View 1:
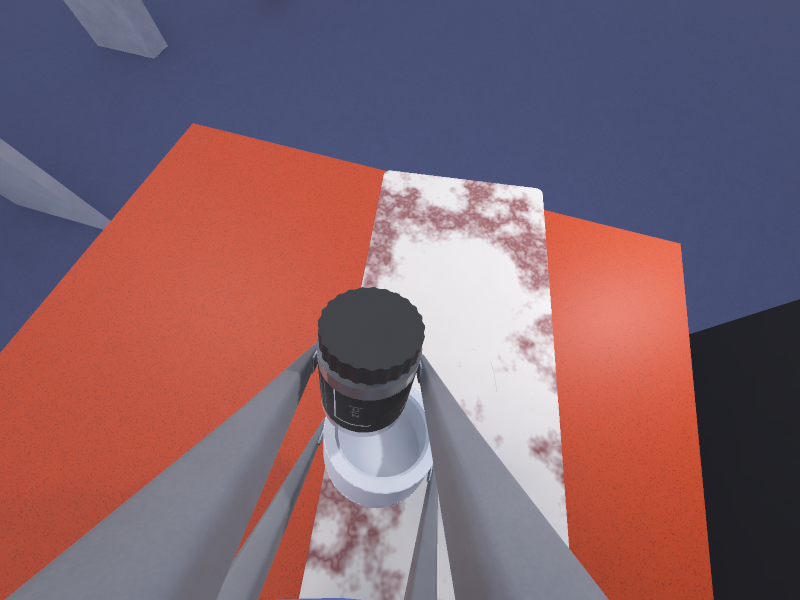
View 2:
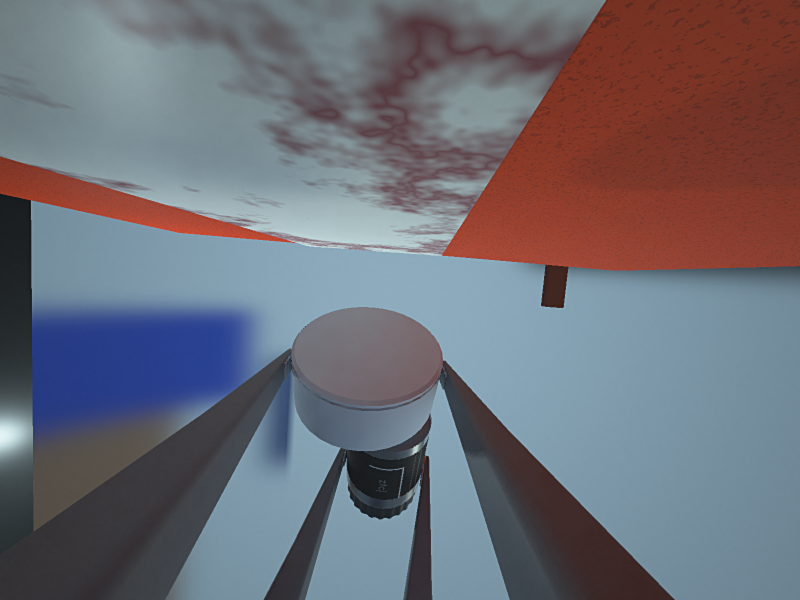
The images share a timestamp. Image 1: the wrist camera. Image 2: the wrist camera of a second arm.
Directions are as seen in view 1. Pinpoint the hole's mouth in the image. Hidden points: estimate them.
[383, 426]
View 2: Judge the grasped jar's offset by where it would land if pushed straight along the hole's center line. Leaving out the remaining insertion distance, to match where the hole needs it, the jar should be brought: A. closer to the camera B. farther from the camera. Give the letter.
A
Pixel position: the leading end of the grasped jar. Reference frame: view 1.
[364, 395]
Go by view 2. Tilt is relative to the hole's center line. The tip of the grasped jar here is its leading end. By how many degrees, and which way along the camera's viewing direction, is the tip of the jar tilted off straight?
3° away from the camera
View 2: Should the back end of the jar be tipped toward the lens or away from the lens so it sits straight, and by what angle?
Away from the lens, 3°
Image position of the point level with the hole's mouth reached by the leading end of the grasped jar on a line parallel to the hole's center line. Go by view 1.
[361, 413]
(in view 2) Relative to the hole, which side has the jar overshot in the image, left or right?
Right
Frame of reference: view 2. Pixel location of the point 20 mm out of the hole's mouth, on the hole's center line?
[363, 413]
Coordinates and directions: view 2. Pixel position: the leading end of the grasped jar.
[390, 412]
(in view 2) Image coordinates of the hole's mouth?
[365, 388]
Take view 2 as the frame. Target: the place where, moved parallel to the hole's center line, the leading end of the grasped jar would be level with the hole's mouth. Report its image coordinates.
[394, 385]
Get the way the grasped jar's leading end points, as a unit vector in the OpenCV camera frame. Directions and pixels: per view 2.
[0.10, -0.89, -0.44]
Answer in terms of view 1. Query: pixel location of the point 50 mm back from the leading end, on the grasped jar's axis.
[370, 347]
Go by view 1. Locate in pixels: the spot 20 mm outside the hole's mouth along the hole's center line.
[387, 412]
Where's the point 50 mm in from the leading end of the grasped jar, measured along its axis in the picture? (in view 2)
[384, 465]
